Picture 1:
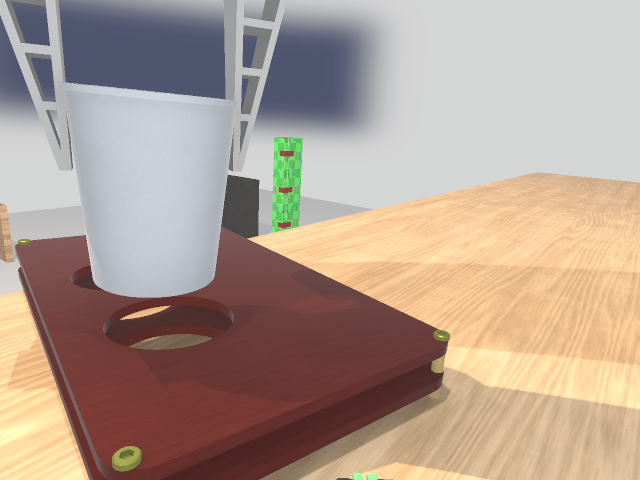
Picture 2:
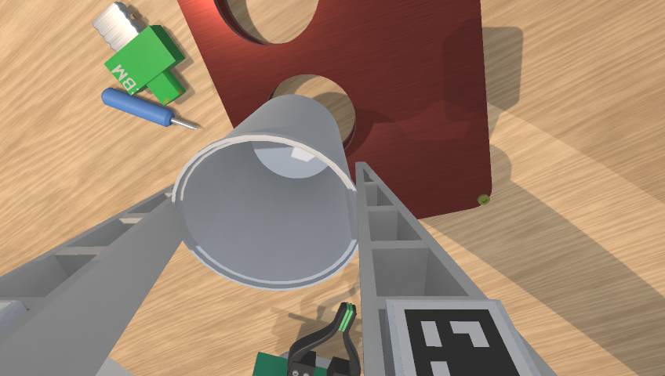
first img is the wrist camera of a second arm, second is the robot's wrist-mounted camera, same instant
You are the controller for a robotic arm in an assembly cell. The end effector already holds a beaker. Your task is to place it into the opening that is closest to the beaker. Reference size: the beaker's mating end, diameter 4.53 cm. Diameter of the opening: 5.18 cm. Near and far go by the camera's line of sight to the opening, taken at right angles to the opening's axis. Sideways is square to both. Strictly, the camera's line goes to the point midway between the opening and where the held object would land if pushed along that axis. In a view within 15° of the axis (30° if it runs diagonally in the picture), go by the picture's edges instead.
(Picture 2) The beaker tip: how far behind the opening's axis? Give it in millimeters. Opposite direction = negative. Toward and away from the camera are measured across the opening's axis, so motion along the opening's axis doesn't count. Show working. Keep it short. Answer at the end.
Picture 2: tip at [294, 139], opening at [309, 122]
Picture 1: tip at [156, 273], opening at [171, 319]
Let g be the gap along the axis, d the offset away from picture 2's camera, and s the offset to the right in picture 2
s ≈ -3.7 mm
In picture 2 it looks 10.5 mm out along the axis: 0.31 g + 0.95 d + 0.03 s = 10.5
In picture 1 it looks 18.5 mm out along the axis: 0.91 g - 0.39 d - 0.15 s = 18.5
Solving: g = 21.5 mm, d = 4.2 mm
So: 4.2
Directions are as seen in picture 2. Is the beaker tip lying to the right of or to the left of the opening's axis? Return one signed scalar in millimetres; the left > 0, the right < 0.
3.7
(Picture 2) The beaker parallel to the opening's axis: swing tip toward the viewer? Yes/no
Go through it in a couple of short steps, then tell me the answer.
If it were straight, the beaker would be seen about 22° from end-on
It's seen about 24° from end-on
Its rear end leans 24 - 22 = 2° away from the viewer, so its tip points toward the viewer
So: No
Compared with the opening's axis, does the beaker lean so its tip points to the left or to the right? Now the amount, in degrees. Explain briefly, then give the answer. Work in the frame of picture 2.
Tip at [294, 139]
50 mm back along its center line: [278, 192]
If it were straight, that would be at [273, 186]
The difference has a component of 6.6 px to the right
At about 2.78 px/mm, that's 6.6 / 2.78 = 2.4 mm
Its rear end leans asin(2.4 / 50) = 3° that way, so its tip points to the left
So: 3° left
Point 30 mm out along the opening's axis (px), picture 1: [168, 251]
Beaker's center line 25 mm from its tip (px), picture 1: [156, 213]
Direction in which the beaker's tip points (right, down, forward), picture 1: [-0.10, 0.95, 0.30]
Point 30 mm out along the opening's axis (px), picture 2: [302, 141]
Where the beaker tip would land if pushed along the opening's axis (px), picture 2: [300, 126]
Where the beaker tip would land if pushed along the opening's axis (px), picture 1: [158, 323]
